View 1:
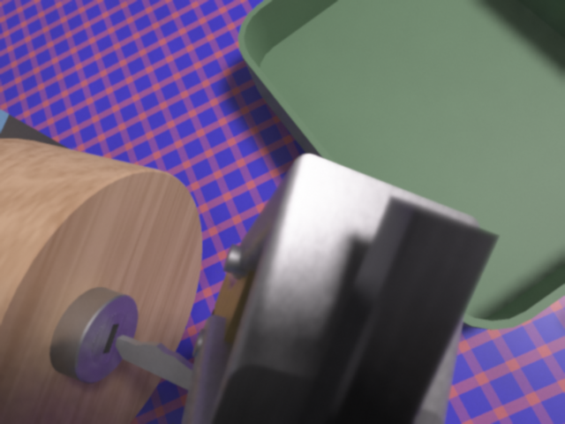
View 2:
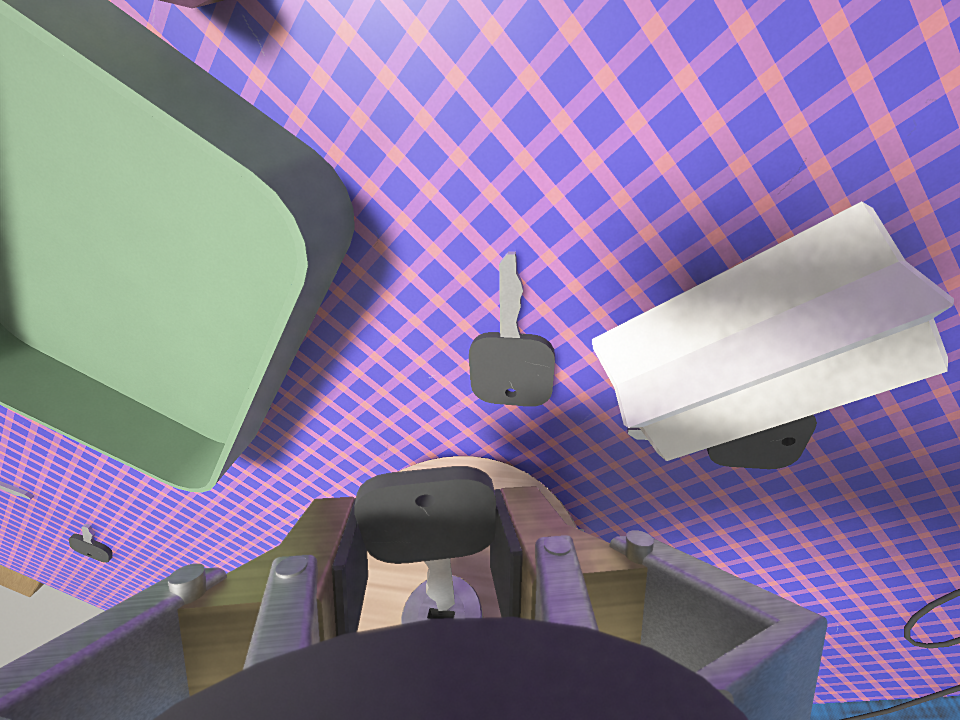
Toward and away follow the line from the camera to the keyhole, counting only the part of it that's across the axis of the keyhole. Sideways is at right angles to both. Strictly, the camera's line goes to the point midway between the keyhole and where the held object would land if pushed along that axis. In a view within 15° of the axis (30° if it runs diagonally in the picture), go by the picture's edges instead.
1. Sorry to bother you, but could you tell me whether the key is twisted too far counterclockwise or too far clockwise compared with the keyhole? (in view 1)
Counterclockwise
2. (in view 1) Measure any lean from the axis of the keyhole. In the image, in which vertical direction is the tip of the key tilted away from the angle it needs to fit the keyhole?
Up
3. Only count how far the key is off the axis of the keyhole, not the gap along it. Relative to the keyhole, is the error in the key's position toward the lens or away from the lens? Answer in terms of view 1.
Away from the lens
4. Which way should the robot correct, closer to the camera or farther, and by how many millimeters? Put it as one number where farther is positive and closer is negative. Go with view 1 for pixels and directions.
-1.7 mm
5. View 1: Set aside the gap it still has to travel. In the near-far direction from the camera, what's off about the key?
It's too far from the camera.
